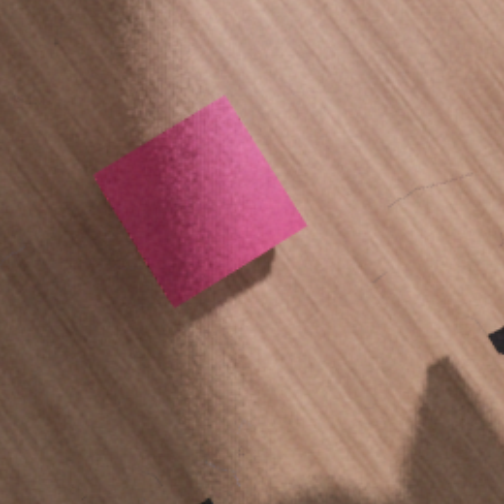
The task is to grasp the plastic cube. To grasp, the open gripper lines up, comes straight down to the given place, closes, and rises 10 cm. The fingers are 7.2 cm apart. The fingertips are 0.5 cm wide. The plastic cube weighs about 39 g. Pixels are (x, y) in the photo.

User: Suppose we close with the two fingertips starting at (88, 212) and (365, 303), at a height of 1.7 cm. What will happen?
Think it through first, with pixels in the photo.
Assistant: Way in: clear.
The fingers overlap it by 1.8 cm from their tips.
They meet a corner or a slope.
That's too steep for friction to hold.
Answer: It slips out as the fingers close.
